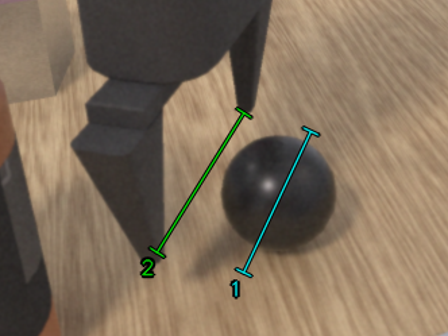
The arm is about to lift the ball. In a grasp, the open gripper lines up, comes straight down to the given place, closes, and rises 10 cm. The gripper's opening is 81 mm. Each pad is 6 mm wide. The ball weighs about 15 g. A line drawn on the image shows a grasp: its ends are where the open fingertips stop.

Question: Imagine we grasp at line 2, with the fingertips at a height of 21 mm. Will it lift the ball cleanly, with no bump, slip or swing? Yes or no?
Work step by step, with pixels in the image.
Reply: Open fingertips: (157, 252) and (244, 112)
Way in: clear.
Between the pads: nothing. They close 4 mm to the side of it.
Answer: No
